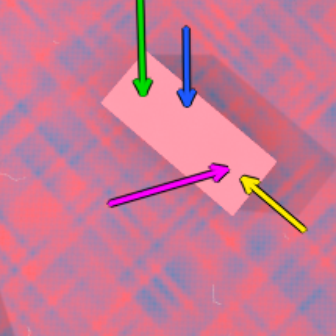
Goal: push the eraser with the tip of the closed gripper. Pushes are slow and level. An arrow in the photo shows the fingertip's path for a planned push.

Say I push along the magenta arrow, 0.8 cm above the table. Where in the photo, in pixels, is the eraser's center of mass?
[189, 131]

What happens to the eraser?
It slides, and turns counterclockwise by about 25° (seen from above).
